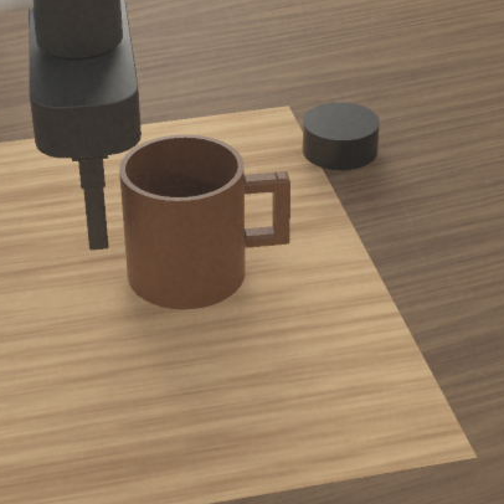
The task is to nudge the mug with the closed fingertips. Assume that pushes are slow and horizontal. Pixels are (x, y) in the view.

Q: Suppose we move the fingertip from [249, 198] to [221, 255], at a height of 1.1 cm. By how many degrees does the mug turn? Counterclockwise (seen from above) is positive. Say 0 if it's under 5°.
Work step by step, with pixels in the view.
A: In the view, it goes mostly down.
The center of mass is at [194, 228]. Projected to the push's height, it's at [195, 257].
The push's line passes right of the center of mass.
Pushing down, right of the center of mass, turns it clockwise.
Answer: -36
